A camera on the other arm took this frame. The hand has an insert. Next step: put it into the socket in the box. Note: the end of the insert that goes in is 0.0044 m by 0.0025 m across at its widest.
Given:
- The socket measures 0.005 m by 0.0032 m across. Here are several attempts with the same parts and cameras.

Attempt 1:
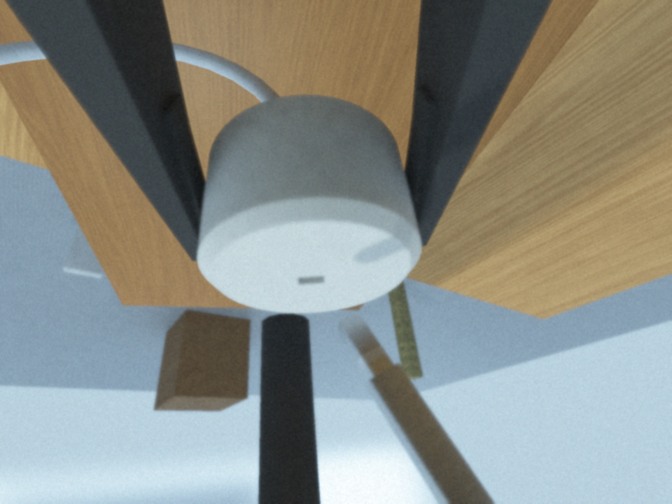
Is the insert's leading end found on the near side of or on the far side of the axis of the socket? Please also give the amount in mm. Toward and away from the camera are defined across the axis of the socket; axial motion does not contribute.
near side, 1.0 mm
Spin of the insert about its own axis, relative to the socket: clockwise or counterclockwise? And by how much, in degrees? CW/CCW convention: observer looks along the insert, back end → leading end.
clockwise, 17.8°

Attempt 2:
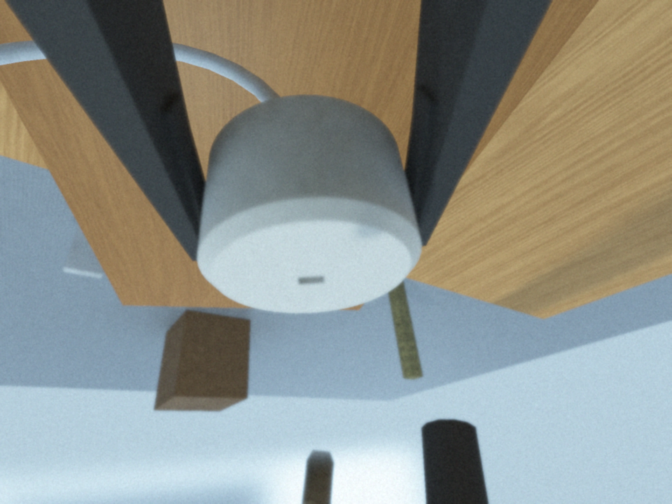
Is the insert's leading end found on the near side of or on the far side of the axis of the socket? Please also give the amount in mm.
far side, 4.0 mm
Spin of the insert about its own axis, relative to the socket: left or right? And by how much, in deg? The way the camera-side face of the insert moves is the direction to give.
right, 2.5°

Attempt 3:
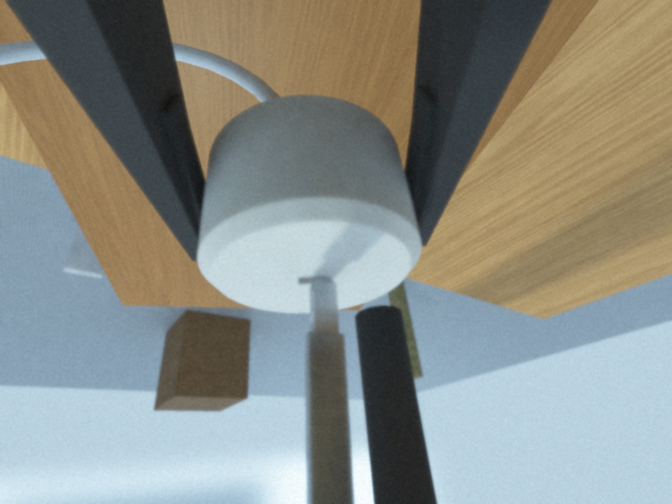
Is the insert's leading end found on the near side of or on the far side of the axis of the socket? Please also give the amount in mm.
near side, 0.9 mm
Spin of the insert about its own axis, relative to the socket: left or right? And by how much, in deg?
right, 18.9°

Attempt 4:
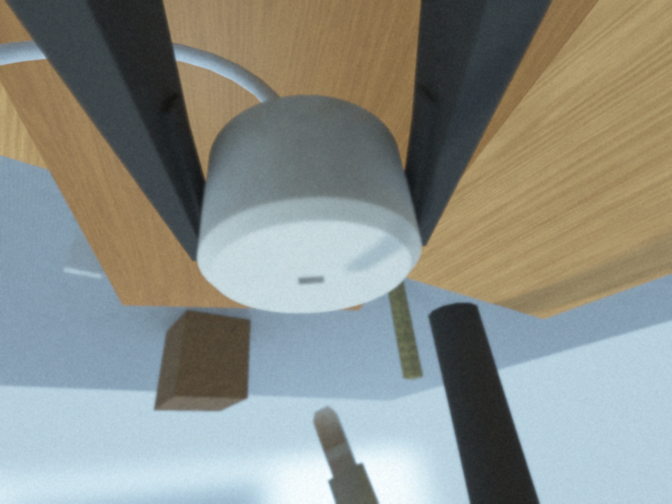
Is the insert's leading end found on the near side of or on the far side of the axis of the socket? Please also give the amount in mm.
far side, 10.8 mm
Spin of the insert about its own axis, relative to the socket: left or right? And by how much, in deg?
left, 11.8°

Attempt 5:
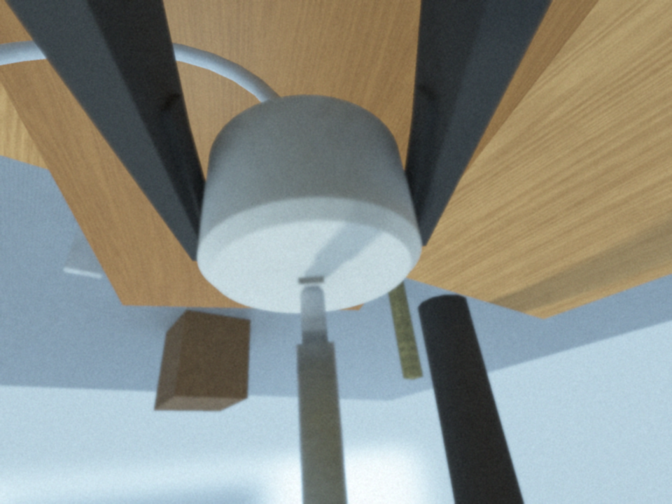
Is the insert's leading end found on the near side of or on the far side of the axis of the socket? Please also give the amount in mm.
0.0 mm
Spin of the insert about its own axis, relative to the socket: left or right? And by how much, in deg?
0.0°

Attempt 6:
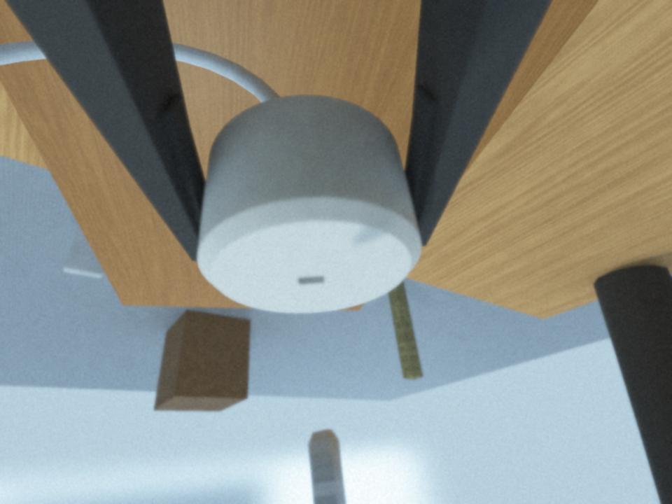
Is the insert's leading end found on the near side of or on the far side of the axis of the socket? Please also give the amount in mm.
far side, 3.6 mm
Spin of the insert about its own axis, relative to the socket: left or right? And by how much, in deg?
left, 34.4°

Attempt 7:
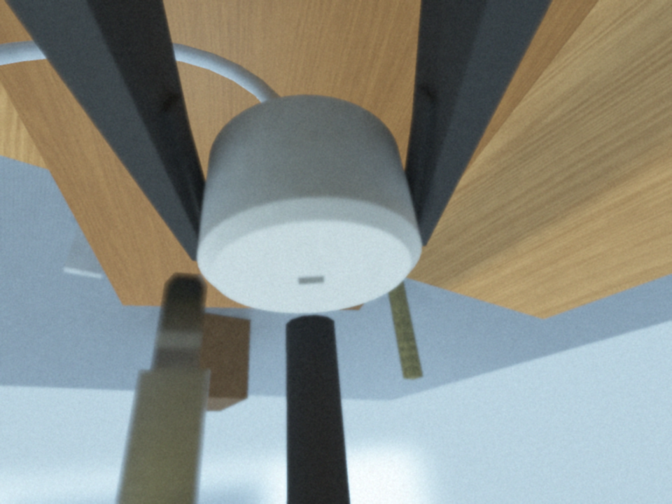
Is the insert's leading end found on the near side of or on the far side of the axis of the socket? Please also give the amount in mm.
near side, 21.6 mm
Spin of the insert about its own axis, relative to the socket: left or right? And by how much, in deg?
right, 18.8°

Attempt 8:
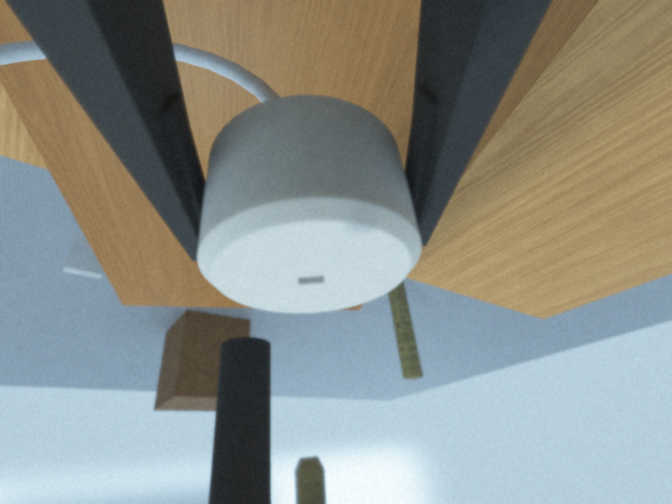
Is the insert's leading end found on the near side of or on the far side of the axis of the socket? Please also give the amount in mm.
far side, 2.3 mm
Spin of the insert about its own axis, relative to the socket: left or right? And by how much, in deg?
right, 11.6°
